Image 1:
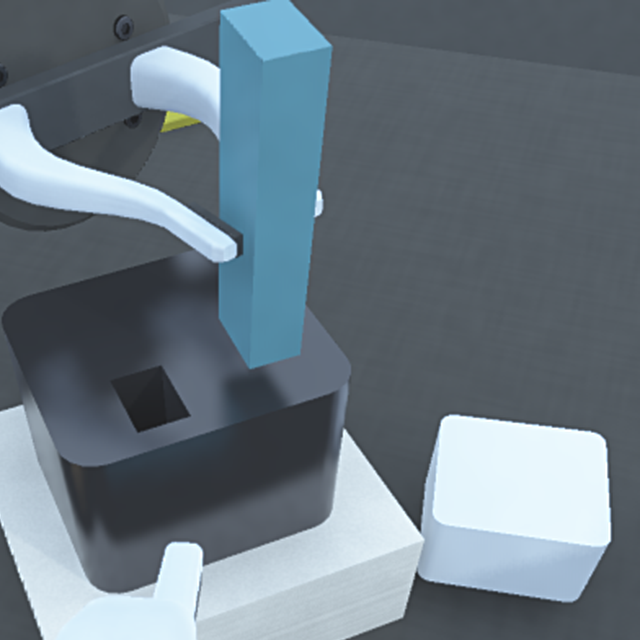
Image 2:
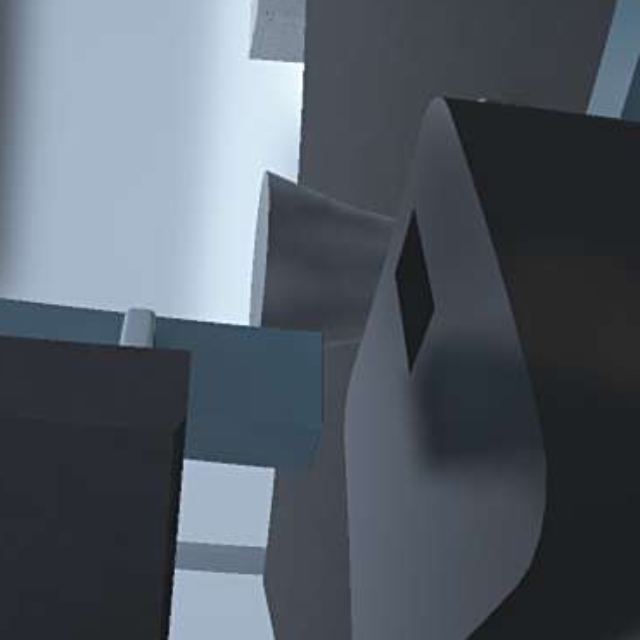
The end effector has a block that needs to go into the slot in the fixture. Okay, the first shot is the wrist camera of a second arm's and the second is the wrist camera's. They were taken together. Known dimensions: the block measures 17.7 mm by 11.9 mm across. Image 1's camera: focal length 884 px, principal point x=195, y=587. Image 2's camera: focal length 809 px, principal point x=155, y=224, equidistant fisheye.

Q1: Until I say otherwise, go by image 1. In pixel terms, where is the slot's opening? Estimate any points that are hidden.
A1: x=149, y=398
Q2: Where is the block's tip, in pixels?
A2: x=258, y=336
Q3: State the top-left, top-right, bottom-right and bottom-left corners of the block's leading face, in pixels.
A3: x=218, y=318, x=267, y=305, x=300, y=355, x=249, y=369
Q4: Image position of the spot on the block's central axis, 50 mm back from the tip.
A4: x=270, y=109
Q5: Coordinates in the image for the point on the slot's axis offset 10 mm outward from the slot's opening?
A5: x=146, y=362
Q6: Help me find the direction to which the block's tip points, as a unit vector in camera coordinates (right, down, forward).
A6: [0.02, 0.55, 0.84]
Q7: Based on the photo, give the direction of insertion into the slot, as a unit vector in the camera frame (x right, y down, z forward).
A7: [0.04, 0.58, 0.82]
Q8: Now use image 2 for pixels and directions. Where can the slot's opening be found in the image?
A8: x=412, y=289
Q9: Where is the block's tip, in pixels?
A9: x=316, y=402
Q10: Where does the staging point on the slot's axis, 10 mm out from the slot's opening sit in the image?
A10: x=337, y=284
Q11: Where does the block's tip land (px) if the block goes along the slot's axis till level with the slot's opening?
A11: x=371, y=405
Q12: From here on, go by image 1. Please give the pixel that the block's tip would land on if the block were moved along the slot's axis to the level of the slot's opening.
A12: x=257, y=366
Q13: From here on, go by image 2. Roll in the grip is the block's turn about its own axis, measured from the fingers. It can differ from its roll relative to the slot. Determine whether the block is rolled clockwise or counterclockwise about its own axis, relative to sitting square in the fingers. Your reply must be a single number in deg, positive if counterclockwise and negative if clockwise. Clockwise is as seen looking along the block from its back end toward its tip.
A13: -17
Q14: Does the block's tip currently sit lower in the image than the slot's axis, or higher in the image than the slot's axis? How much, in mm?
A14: Lower, 17 mm
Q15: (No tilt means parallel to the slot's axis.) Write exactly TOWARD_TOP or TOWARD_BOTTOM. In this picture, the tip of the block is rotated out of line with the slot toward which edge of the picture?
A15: TOWARD_BOTTOM
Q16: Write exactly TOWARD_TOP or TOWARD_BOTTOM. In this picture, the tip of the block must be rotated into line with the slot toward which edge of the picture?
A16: TOWARD_TOP
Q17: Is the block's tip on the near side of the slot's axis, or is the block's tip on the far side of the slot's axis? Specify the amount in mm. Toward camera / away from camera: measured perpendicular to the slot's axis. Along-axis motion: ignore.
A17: Far side, 20 mm
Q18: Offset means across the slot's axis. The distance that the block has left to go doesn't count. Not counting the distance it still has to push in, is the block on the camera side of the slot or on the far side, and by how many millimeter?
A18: On the far side, 20 mm.
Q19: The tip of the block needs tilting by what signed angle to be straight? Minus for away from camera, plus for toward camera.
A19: -2°
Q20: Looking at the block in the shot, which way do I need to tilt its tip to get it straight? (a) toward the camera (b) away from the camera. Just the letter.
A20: b
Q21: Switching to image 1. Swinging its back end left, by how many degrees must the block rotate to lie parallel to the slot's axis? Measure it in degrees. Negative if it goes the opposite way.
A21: 1
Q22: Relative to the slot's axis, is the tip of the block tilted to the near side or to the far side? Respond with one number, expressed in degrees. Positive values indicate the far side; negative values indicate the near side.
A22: 2
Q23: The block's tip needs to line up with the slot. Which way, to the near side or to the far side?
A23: Near side
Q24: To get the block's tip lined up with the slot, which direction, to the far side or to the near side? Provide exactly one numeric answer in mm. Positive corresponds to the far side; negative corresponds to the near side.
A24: -9
